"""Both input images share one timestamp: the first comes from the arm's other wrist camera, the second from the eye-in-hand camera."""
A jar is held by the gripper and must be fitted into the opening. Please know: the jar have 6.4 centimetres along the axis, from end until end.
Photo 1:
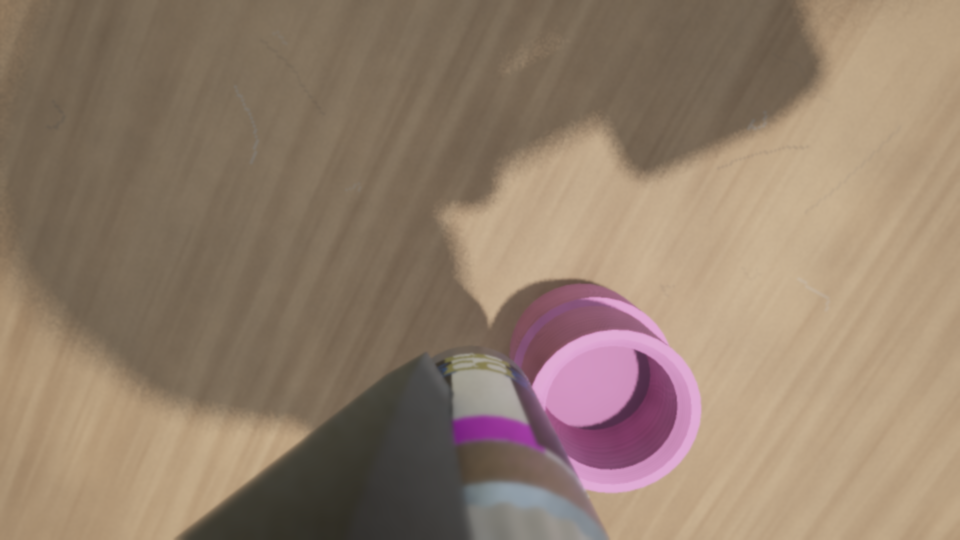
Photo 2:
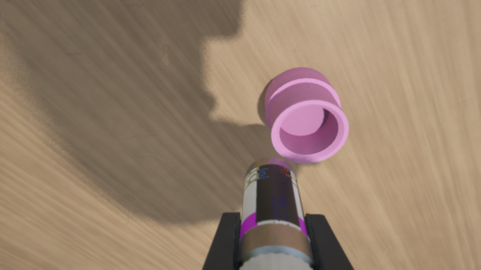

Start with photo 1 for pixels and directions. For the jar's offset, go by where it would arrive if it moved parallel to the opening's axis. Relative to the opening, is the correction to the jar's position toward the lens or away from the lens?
Away from the lens

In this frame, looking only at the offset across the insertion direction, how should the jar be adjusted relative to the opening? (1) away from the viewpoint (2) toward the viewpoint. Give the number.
1

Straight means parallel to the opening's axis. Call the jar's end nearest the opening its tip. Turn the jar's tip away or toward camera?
toward

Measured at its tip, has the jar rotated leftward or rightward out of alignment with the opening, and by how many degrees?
Leftward, 6°

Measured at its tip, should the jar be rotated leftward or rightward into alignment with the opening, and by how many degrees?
Rightward, 6°

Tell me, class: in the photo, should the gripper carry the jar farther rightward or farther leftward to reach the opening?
It should carry it farther rightward.

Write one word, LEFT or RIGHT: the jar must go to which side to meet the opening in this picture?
RIGHT
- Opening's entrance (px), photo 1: (613, 413)
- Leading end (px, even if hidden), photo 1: (469, 406)
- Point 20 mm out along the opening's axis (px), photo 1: (645, 470)
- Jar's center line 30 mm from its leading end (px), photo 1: (478, 491)
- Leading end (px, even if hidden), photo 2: (270, 176)
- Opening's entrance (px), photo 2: (309, 134)
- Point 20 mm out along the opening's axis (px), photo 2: (318, 162)
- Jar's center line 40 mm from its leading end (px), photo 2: (274, 244)
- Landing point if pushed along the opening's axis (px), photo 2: (270, 172)
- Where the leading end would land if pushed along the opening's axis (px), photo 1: (469, 400)

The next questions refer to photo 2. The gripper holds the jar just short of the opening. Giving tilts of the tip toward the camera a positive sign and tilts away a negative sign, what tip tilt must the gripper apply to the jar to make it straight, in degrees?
+6°

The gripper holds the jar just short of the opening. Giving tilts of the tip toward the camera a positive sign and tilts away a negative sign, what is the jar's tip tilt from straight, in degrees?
-6°
